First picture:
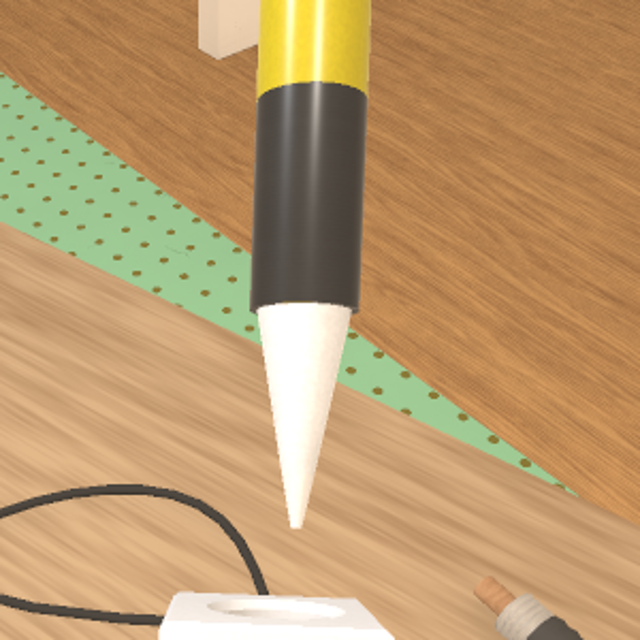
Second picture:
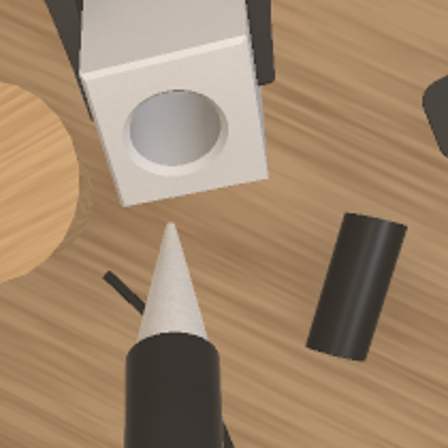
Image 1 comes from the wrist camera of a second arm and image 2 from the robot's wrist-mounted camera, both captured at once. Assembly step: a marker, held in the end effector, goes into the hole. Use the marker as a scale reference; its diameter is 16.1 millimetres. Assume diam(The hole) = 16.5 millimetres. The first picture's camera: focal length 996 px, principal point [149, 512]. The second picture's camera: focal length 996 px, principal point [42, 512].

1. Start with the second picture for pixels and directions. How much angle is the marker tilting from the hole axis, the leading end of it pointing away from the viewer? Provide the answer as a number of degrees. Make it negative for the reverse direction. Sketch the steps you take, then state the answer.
Leading end at [170, 225]
30 mm back along its center line: [172, 352]
If it were straight, that would be at [172, 352]
The difference has a component of 0.0 px away from the viewer
At about 3.67 px/mm, that's 0.0 / 3.67 = 0.0 mm
Its tail end leans asin(0.0 / 30) = 0° that way
=> 0
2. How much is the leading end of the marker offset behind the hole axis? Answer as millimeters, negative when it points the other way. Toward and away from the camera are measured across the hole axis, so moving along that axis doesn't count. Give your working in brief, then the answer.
The second picture: leading end at [170, 225], hole at [175, 135]
The first picture: leading end at [296, 528], hole at [275, 608]
Let g be the gap along the axis, d the offset away from the second picture's camera, and s the offset to the right in the second picture
s ≈ -1.1 mm
In the second picture it looks 15.8 mm out along the axis: 0.64 g + 0.77 d = 15.8
In the first picture it looks 12.1 mm out along the axis: 0.99 g + 0.14 d + 0.02 s = 12.1
Solving: g = 10.6 mm, d = 11.7 mm
=> 11.7
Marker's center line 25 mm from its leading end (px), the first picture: [302, 359]
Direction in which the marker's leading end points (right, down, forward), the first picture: [-0.03, 1.00, 0.04]
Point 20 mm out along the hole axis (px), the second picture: [176, 214]
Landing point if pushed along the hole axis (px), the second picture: [170, 185]
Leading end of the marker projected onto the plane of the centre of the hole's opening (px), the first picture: [293, 598]
